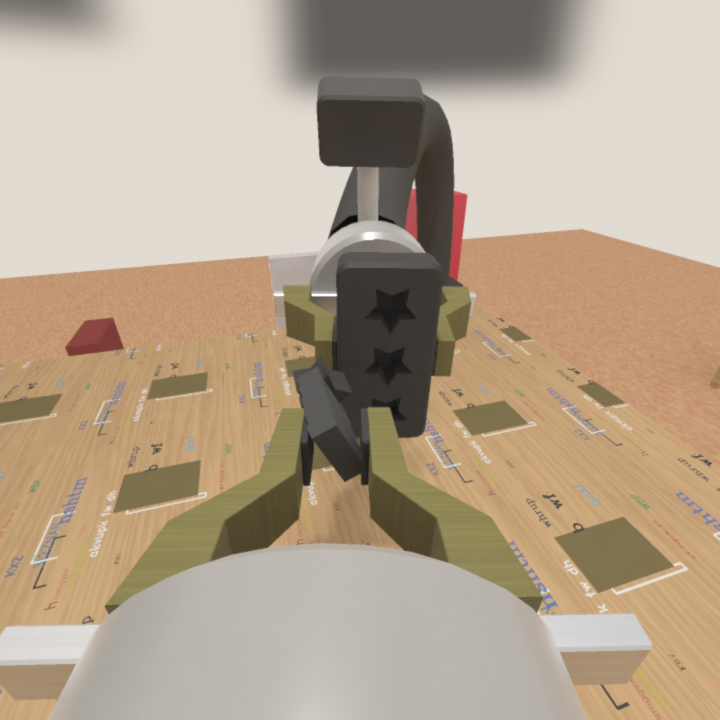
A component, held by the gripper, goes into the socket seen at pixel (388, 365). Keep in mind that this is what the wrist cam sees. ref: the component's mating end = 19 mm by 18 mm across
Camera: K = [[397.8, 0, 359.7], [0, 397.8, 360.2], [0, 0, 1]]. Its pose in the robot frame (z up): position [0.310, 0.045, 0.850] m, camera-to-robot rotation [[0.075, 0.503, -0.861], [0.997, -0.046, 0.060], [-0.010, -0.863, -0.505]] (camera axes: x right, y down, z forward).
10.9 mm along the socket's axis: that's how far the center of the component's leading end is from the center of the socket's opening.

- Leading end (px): (317, 378)
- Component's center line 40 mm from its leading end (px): (338, 448)
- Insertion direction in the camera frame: [-0.03, -0.48, 0.87]
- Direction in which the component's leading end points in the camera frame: [-0.25, -0.46, 0.85]
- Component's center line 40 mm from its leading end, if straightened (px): (307, 452)
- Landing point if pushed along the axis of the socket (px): (318, 363)
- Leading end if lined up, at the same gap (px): (390, 380)
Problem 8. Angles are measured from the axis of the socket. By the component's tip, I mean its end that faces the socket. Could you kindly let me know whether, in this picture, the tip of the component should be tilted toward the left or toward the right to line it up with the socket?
The tip should be tilted toward the right.
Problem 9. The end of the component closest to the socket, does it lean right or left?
It leans left.
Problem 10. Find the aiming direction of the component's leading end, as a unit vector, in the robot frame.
[-0.98, -0.17, -0.03]
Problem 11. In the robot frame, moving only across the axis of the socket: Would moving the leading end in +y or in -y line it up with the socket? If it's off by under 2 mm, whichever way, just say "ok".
+y
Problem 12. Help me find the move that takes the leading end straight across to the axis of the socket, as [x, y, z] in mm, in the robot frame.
[1.3, 27.4, -1.7]
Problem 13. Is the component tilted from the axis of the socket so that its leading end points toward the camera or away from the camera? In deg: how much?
0°
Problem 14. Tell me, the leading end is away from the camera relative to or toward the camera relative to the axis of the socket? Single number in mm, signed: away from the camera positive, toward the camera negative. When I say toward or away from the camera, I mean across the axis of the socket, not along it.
-1.9
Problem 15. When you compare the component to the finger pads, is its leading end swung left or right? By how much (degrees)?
Left, 13°
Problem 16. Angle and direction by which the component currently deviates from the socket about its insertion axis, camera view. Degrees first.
26° counterclockwise
